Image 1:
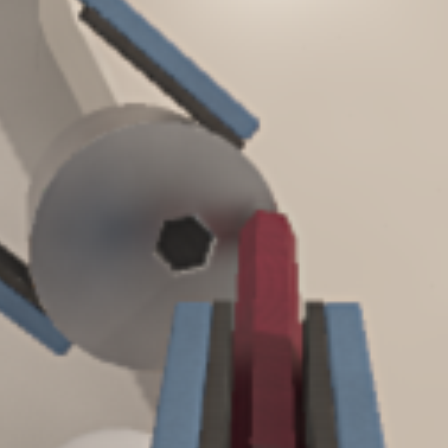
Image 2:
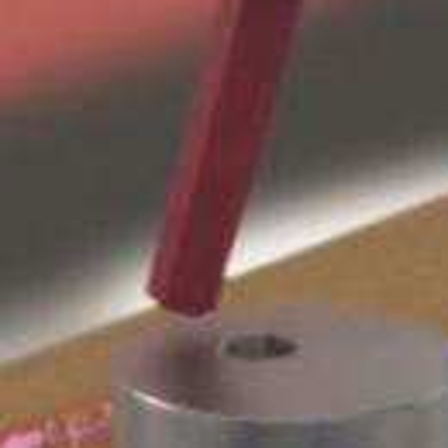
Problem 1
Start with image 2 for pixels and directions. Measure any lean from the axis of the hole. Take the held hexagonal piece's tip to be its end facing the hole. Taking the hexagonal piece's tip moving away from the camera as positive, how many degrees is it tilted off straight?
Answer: 3°

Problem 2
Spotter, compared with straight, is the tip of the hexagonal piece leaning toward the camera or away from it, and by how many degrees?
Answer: Away from the camera, 3°

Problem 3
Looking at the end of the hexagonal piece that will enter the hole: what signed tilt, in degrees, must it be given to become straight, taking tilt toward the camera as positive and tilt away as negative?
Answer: 3°

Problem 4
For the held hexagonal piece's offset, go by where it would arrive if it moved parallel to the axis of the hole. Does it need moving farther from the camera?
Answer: No.

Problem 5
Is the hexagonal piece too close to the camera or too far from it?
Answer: Too far

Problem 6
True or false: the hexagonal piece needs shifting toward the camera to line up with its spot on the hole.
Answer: True

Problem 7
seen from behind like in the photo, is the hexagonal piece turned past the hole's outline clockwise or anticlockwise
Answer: clockwise

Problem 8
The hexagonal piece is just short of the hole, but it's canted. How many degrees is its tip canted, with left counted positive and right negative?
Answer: +17°

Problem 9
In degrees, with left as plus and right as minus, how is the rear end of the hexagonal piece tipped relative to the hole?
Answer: -17°

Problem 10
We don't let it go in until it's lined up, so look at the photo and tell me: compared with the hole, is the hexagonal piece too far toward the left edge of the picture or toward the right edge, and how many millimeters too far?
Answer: Toward the left edge, 9.3 mm

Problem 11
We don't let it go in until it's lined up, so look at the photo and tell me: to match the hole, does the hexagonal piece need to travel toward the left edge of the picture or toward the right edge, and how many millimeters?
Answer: Toward the right edge, 9.3 mm
